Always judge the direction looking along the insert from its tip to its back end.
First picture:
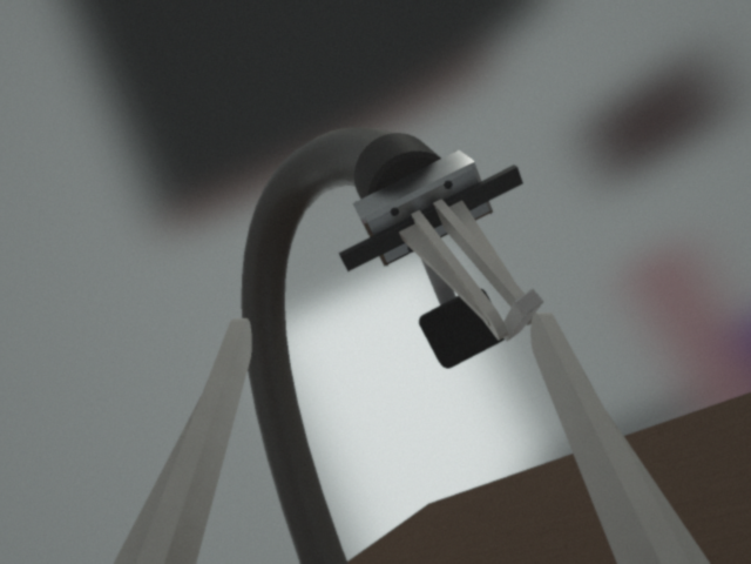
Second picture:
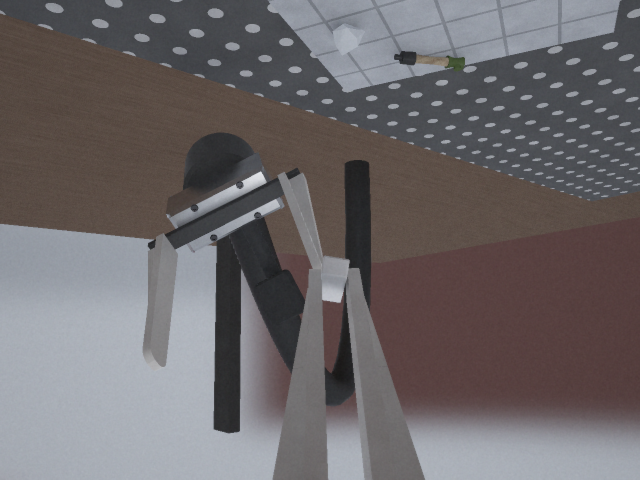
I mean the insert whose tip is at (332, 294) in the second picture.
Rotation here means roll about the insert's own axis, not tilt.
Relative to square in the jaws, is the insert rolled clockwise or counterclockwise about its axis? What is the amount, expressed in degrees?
Counterclockwise, 10°
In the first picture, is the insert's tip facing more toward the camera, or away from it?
Toward
